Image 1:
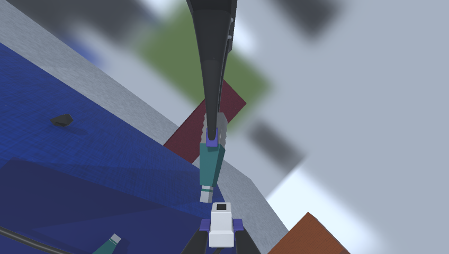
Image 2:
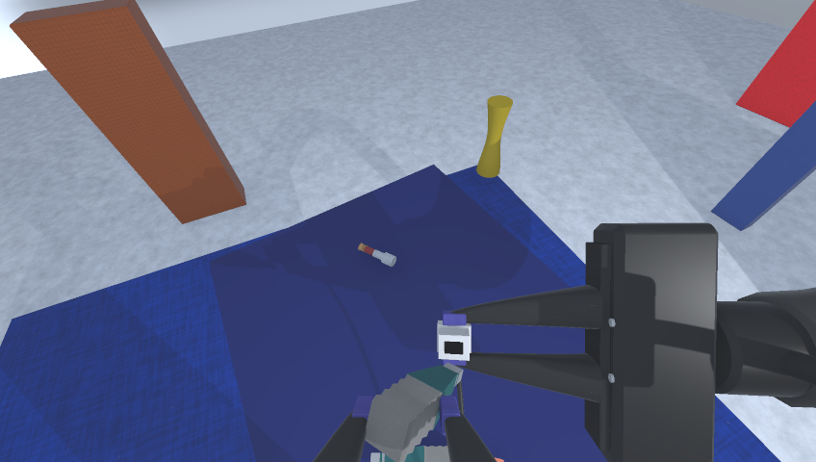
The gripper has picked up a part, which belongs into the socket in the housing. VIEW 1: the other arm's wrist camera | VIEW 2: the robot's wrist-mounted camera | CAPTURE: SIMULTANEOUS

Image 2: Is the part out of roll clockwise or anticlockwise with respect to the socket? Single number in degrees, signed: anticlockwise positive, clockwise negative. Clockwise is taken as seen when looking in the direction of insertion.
-14
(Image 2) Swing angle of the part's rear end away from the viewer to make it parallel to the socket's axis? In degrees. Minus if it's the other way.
6
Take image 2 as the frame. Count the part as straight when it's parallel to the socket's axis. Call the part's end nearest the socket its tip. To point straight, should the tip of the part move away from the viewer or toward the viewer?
toward
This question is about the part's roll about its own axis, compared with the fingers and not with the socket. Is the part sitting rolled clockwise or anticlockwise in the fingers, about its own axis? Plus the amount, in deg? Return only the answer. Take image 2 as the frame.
16° clockwise
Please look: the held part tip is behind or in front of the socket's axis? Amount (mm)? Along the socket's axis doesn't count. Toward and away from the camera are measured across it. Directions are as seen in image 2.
12.8 mm behind
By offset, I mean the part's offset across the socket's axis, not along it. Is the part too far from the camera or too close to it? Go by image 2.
Too far from the camera, by 12.8 mm.
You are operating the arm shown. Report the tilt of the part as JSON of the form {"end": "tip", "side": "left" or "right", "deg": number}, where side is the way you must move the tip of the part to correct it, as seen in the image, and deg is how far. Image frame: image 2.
{"end": "tip", "side": "left", "deg": 20}
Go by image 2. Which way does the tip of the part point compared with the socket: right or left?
Right
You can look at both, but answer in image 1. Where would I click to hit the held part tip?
[205, 202]
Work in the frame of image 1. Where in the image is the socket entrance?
[221, 206]
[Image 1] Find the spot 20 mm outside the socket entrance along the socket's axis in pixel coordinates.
[221, 182]
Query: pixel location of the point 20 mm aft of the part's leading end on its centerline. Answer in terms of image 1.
[209, 177]
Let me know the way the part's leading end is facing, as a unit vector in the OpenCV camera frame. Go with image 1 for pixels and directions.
[-0.10, 0.92, -0.37]
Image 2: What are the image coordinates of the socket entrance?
[453, 347]
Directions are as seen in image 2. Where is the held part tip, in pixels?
[454, 371]
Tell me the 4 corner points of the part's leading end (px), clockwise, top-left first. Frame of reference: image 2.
[448, 362], [463, 369], [460, 379], [445, 372]
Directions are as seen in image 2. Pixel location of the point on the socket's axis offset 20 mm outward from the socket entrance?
[453, 361]
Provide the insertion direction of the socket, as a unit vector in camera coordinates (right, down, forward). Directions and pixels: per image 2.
[0.15, -0.04, 0.99]
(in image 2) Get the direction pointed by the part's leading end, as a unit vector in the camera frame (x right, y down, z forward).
[0.48, 0.07, 0.87]
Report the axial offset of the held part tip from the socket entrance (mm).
4.0
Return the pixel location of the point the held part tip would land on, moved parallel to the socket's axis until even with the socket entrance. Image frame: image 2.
[454, 368]
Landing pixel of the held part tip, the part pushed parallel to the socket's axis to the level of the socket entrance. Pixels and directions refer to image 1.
[205, 207]
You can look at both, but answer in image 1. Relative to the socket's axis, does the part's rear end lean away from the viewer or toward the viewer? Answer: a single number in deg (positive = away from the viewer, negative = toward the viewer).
20
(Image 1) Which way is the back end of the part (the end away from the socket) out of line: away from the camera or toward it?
Away from the camera
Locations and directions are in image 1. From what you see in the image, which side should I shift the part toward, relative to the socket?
The right
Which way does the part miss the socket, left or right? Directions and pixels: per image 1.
left
